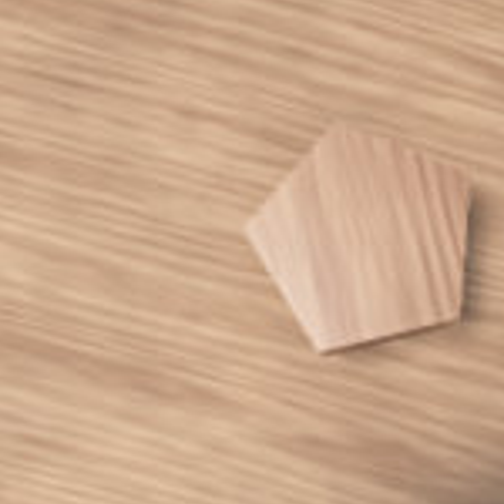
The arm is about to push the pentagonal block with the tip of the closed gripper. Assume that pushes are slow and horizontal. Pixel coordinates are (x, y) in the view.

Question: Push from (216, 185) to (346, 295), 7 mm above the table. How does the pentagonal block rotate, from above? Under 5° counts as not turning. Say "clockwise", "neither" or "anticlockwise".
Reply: anticlockwise
